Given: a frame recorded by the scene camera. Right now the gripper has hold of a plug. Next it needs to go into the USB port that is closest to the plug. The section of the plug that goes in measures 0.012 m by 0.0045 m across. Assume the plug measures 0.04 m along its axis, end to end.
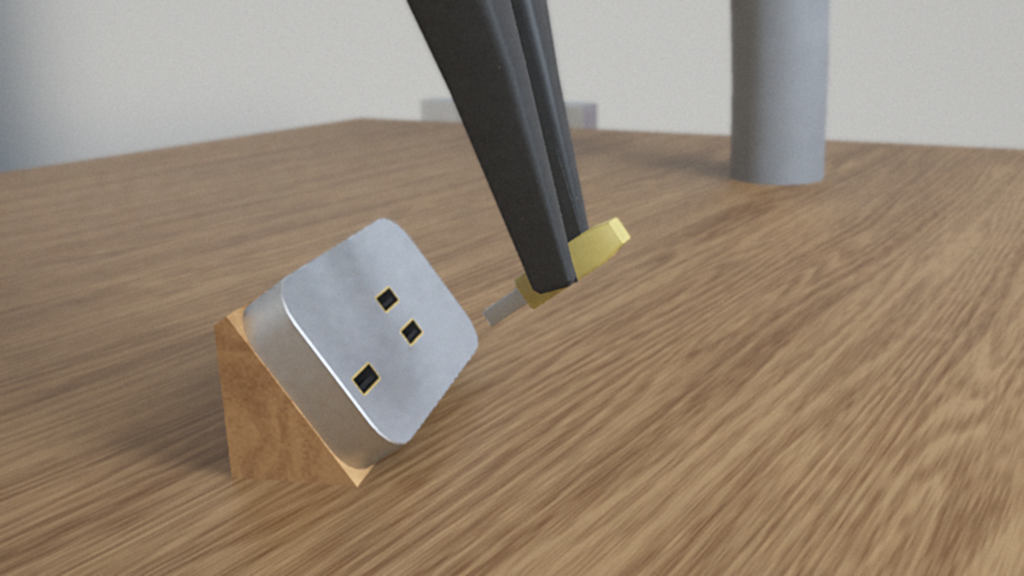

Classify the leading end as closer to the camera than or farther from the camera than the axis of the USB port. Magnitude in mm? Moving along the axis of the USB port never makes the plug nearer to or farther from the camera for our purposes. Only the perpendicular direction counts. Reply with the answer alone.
Closer, 1.1 mm
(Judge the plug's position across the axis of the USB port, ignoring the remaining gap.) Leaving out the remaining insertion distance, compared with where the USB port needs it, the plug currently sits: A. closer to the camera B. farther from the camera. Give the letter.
A
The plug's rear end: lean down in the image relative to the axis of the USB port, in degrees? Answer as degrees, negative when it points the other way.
0
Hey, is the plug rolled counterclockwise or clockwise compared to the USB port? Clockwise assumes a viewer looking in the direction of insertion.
Clockwise
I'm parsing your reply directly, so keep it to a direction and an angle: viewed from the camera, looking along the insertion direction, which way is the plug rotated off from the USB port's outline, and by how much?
clockwise 6°
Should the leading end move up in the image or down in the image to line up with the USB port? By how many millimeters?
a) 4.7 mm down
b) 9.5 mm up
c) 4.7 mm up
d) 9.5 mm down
c
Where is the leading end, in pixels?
(493, 314)
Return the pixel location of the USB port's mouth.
(366, 378)
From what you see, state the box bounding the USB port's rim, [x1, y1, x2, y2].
[352, 363, 379, 394]
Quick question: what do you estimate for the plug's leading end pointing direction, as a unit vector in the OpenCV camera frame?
[-0.78, 0.53, 0.33]
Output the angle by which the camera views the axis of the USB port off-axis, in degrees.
61 deg
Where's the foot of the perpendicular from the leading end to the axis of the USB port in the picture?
(484, 298)
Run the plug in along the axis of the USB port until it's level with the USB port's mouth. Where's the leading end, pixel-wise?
(374, 394)
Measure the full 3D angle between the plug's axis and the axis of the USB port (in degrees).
0 deg
